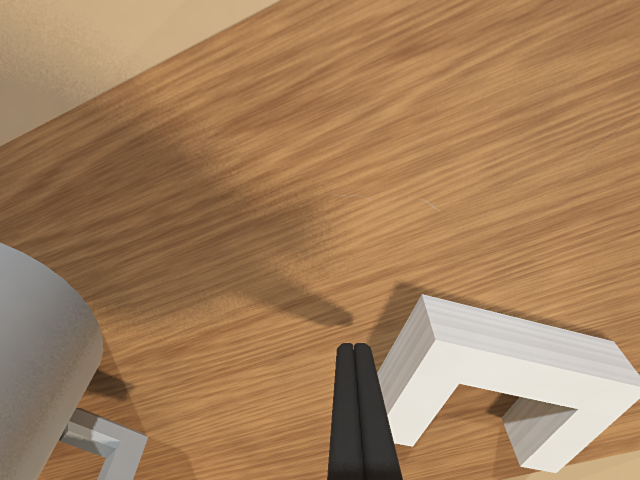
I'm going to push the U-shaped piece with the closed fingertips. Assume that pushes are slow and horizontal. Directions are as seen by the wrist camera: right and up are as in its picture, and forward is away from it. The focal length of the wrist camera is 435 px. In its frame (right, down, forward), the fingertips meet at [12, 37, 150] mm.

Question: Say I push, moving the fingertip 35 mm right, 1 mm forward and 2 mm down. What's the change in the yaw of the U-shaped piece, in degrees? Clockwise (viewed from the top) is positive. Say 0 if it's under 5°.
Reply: 8

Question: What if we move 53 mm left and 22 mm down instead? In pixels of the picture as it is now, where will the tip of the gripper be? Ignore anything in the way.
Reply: [200, 411]

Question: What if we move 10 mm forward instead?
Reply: [351, 341]

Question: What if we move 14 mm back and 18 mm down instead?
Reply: [356, 416]
